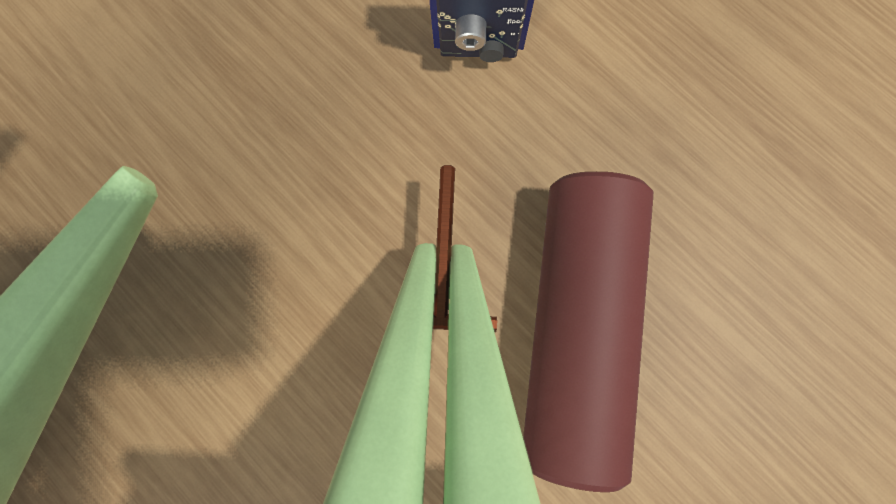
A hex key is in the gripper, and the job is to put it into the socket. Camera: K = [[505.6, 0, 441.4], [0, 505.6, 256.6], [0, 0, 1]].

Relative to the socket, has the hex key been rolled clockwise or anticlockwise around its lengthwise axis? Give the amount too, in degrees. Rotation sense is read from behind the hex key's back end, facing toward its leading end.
Unclear from this view: somewhere between 24° clockwise and 5° anticlockwise. I'd look again from closer, or from another side.
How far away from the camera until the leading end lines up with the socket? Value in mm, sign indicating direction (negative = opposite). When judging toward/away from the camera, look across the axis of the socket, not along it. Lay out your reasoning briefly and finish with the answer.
Leading end at (447,166), socket at (470,43)
Gap along the axis ≈ 37.8 mm
Pushed straight in, it lands at (453,41)
Its miss has a component of 1.4 px nearer to the camera
Scale that way ≈ 1.91 px/mm
Offset = 1.4 / 1.91 = 0.7 mm
Final answer: 0.7
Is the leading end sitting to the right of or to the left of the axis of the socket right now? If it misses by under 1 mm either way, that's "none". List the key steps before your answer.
Leading end at (447,166), socket at (470,43)
Gap along the axis ≈ 37.8 mm
Pushed straight in, it lands at (453,41)
Its miss has a component of 17.1 px to the left
Scale that way ≈ 3.43 px/mm
Offset = 17.1 / 3.43 = 5.0 mm
Final answer: Left
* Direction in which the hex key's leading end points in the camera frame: [0.05, -0.99, 0.14]
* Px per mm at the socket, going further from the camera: 1.9
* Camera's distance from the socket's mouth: 16.0 cm
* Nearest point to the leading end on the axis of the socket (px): (465,168)
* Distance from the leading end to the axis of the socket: 5.0 mm
